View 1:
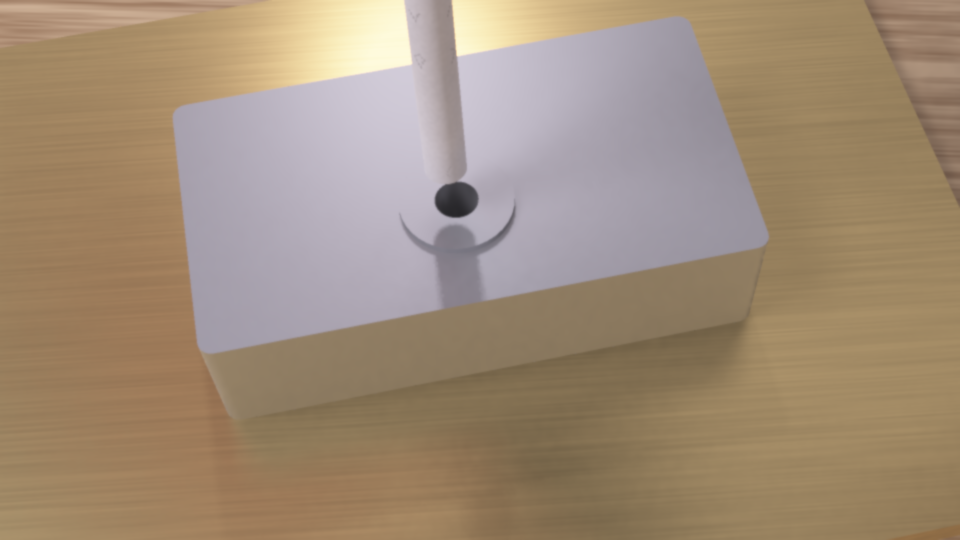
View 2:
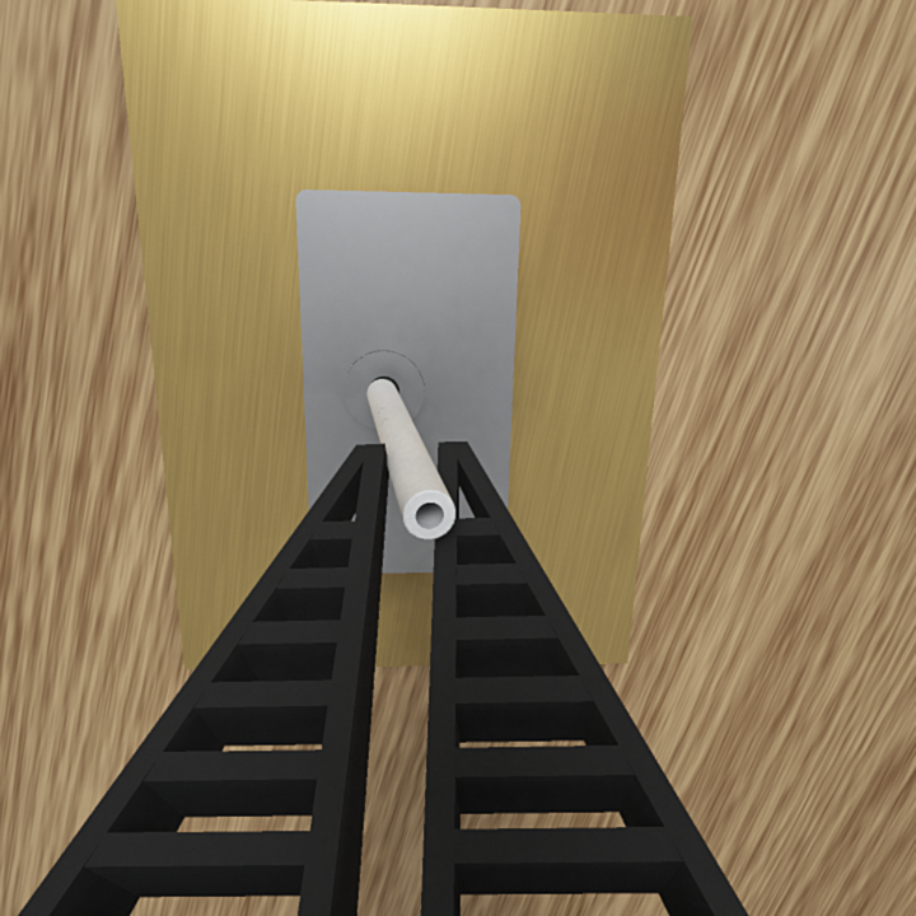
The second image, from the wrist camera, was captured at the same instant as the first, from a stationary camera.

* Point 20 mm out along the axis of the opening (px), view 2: (380, 408)
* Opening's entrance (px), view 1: (456, 199)
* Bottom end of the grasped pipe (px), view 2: (382, 394)
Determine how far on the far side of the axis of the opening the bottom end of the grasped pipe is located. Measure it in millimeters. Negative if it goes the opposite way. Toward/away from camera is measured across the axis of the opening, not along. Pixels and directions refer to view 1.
-0.2
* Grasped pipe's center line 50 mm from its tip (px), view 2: (405, 452)
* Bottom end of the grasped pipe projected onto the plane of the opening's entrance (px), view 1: (449, 201)
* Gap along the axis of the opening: 10.0 mm
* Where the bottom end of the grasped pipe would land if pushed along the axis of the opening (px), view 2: (384, 386)
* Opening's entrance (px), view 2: (384, 391)
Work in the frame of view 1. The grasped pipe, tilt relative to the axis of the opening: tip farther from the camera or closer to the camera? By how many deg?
Closer, 7 degrees
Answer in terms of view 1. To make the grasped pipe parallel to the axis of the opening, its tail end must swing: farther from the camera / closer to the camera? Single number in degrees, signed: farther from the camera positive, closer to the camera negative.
-7
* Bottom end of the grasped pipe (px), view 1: (445, 168)
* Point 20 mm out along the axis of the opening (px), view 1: (450, 131)
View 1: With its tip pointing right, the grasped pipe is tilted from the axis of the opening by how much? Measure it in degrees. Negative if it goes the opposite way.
0
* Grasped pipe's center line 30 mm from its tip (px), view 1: (431, 35)
